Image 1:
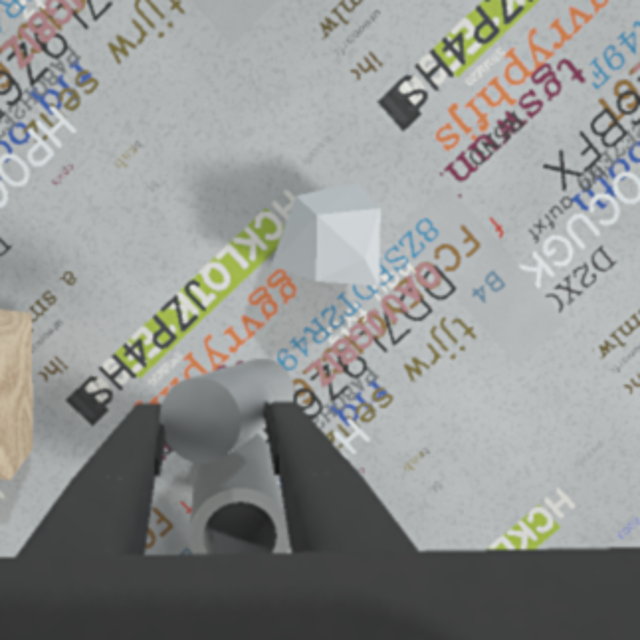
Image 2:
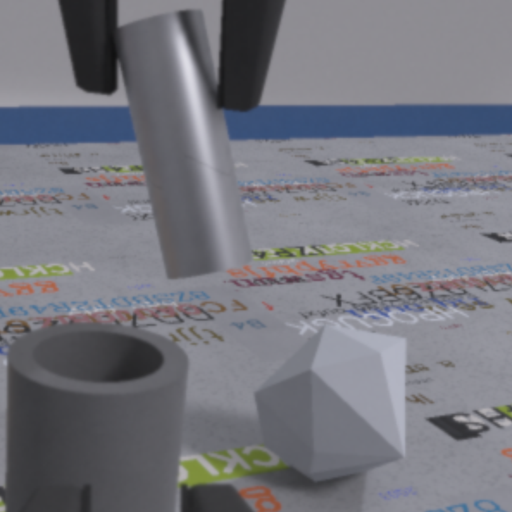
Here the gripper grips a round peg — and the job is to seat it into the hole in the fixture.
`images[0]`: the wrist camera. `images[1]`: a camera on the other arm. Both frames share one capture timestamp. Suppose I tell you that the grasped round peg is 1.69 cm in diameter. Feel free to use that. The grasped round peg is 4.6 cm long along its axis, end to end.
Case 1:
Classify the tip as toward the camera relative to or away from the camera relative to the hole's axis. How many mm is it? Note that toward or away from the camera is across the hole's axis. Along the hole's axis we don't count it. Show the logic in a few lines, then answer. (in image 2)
Image 2: tip at (210, 268), hole at (98, 355)
Image 1: tip at (262, 390), hole at (240, 536)
Let g be the gap along the axis, d the offset away from image 2's camera, and s the offset to the right in image 2
s ≈ 18.1 mm
In image 2 it looks 17.8 mm out along the axis: 0.92 g + 0.39 d - 0.02 s = 17.8
In image 1 it looks -36.3 mm out along the axis: 0.45 g - 0.87 d - 0.19 s = -36.3
Solving: g = 3.1 mm, d = 39.4 mm
So: away, 39.4 mm
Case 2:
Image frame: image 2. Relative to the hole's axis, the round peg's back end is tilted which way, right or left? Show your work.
Tip at (210, 268)
30 mm back along its center line: (176, 111)
If it were straight, that would be at (225, 109)
The difference has a component of 47.5 px left
At about 5.45 px/mm, that's 47.5 / 5.45 = 8.7 mm
Its back end leans asin(8.7 / 30) = 17° that way, so its tip points right
So: left
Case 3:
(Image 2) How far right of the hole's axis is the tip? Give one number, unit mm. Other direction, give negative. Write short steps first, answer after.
Tip at (210, 268), hole at (98, 355)
Gap along the axis ≈ 3.1 mm
Pushed straight in, it lands at (208, 283)
Its miss has a component of 103.0 px right
Scale that way ≈ 5.7 px/mm
Offset = 103.0 / 5.7 = 18.1 mm
So: 18.1
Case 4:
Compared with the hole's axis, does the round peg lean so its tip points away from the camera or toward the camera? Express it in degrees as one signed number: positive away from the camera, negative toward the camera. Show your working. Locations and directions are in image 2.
If it were straight, the round peg would be seen about 72° from end-on
It's seen about 84° from end-on
Its back end leans 84 - 72 = 12° away from the camera, so its tip points toward the camera
So: -12
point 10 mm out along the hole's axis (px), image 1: (241, 554)
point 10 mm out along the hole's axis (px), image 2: (101, 295)
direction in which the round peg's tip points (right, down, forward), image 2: [0.22, 0.96, 0.19]
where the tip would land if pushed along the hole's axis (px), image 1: (261, 387)
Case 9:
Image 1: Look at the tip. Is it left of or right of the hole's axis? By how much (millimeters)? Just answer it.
right, 12.3 mm
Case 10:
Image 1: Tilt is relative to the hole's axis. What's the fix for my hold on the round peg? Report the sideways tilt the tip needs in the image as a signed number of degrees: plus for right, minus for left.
-18°
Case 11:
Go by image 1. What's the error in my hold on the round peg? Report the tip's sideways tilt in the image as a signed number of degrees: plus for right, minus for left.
18°
